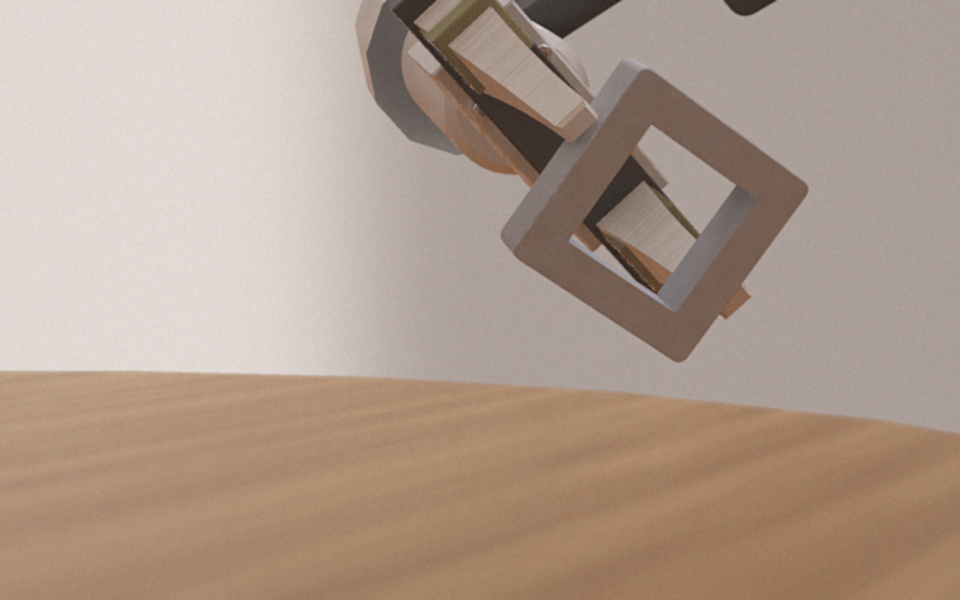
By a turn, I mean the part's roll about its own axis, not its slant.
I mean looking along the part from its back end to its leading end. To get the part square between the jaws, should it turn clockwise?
No
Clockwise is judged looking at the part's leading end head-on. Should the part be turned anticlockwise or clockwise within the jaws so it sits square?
Clockwise
